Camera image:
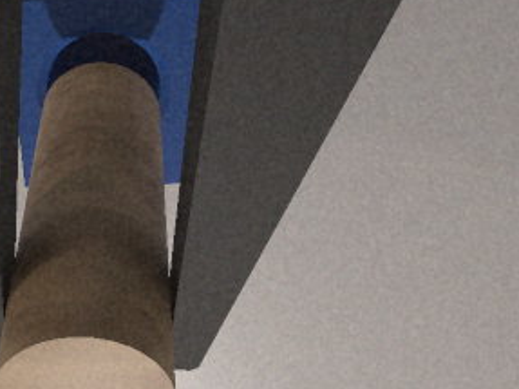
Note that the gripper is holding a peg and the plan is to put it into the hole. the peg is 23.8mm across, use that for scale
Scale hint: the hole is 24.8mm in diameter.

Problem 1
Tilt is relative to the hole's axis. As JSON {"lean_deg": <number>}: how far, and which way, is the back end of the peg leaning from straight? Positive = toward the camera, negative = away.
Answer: {"lean_deg": -5}
